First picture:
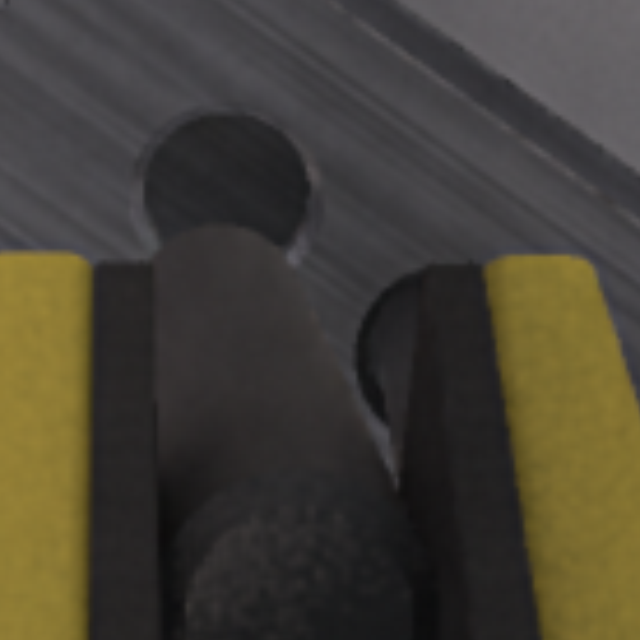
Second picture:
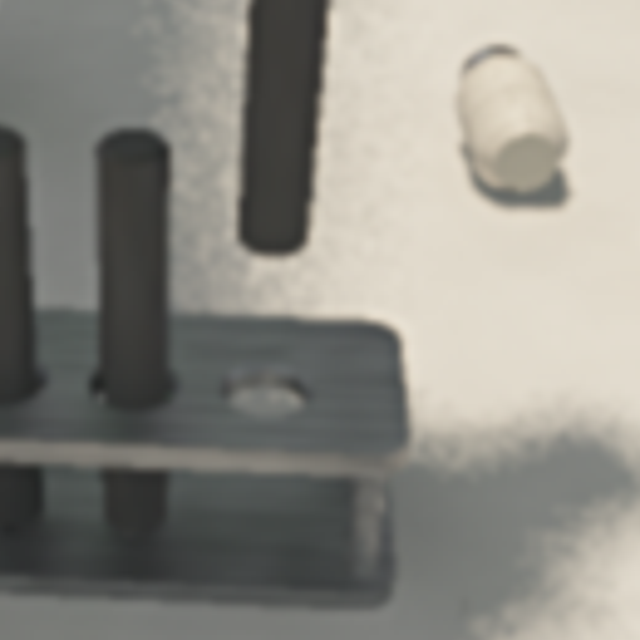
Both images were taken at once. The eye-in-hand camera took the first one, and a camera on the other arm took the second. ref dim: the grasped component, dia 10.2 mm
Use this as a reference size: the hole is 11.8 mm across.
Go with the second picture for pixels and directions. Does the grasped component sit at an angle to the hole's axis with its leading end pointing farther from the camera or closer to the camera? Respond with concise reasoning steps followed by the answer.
If it were straight, the grasped component would be seen about 61° from end-on
It's seen about 54° from end-on
Its tail end leans 61 - 54 = 7° closer to the camera, so its leading end points farther from the camera
Final answer: Farther
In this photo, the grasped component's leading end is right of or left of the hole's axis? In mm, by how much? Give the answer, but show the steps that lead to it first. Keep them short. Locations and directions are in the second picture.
Leading end at (272, 241), hole at (267, 389)
Gap along the axis ≈ 24.1 mm
Pushed straight in, it lands at (265, 386)
Its miss has a component of 2.3 px left
Scale that way ≈ 6.87 px/mm
Offset = 2.3 / 6.87 = 0.3 mm
Final answer: Left, 0.3 mm
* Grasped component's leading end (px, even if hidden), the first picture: (218, 306)
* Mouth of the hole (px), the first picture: (226, 198)
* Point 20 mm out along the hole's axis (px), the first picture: (221, 276)
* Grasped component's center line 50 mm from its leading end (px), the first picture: (272, 517)
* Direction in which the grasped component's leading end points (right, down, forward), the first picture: [-0.02, -0.01, 1.00]
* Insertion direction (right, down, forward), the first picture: [0.05, -0.12, 0.99]
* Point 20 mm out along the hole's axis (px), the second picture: (273, 270)
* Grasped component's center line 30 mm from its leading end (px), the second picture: (286, 46)
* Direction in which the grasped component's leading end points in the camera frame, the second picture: [0.02, 0.72, 0.69]
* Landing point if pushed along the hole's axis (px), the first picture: (224, 208)
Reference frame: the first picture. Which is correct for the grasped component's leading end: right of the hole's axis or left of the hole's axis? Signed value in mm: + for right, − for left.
-0.1
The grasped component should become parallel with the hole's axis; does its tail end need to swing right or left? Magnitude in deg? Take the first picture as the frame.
Left, 4 degrees
